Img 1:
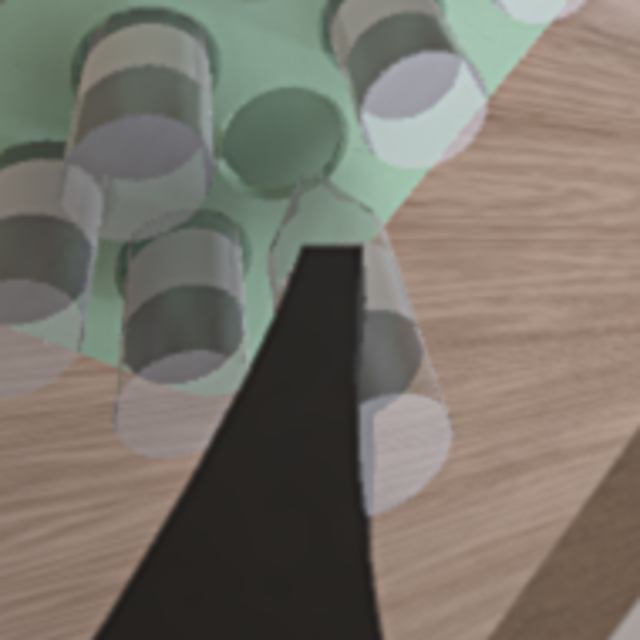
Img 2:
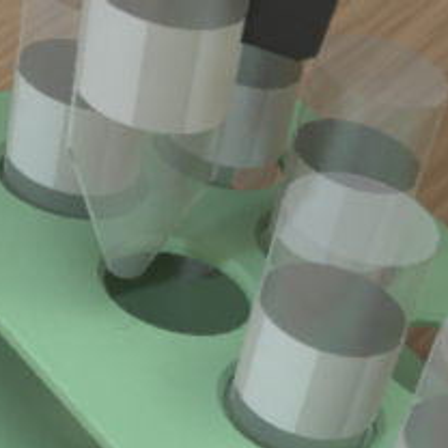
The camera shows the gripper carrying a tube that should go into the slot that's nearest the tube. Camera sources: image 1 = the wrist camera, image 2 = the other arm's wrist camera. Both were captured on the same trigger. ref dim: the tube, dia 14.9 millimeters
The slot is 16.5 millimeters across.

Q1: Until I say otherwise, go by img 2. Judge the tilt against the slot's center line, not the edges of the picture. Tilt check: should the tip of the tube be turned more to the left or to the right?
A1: left
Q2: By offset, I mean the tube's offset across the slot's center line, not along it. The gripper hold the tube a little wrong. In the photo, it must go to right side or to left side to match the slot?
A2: Right side
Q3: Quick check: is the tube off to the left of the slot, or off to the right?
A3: It's off to the left.
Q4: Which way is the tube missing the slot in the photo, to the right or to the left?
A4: It's missing it to the left.
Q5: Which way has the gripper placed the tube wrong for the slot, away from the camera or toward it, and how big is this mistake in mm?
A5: Toward the camera, 2 mm.
